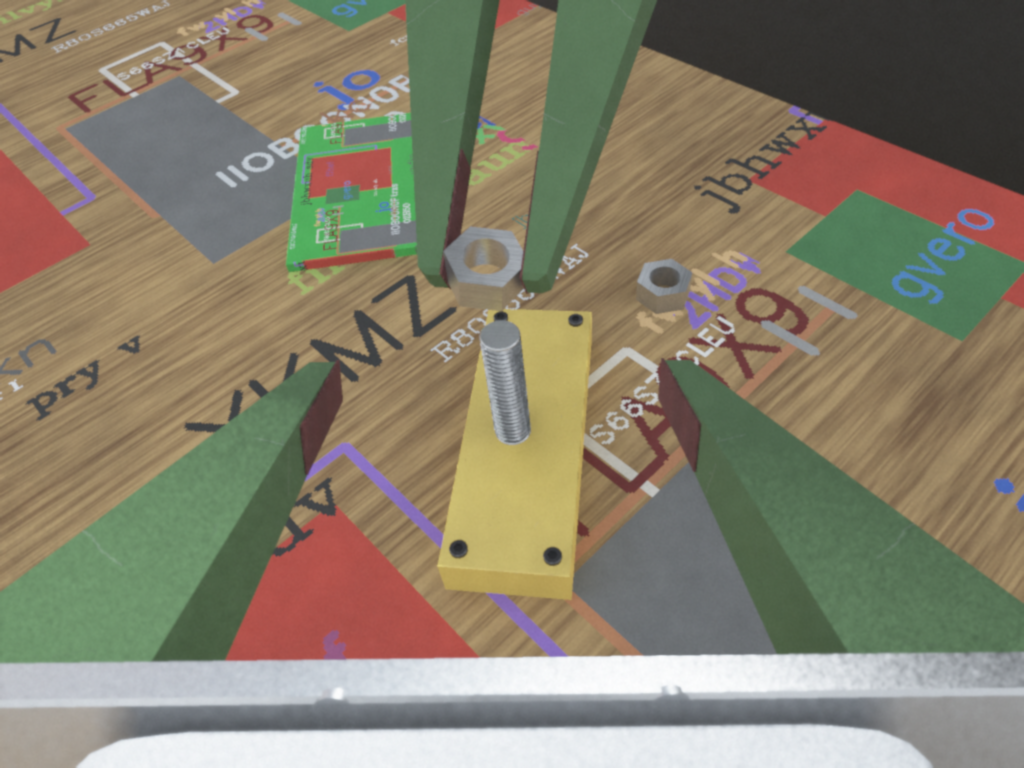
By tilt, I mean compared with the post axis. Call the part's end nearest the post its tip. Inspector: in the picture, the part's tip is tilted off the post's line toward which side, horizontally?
Left
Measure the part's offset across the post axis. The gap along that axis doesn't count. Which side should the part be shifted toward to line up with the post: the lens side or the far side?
the lens side
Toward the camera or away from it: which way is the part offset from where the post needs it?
Away
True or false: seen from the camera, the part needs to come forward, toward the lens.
True
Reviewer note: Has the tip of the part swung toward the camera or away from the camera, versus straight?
The tip has swung 7° away from the camera.
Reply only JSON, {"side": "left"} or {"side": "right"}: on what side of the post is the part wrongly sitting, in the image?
{"side": "left"}
